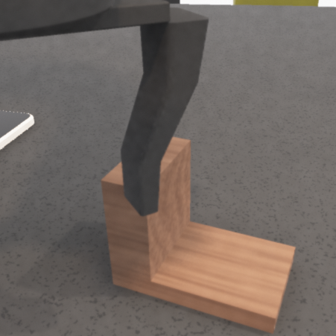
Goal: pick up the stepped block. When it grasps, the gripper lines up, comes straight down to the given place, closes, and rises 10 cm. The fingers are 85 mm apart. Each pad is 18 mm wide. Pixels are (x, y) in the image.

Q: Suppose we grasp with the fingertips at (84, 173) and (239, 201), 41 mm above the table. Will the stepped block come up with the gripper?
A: Yes
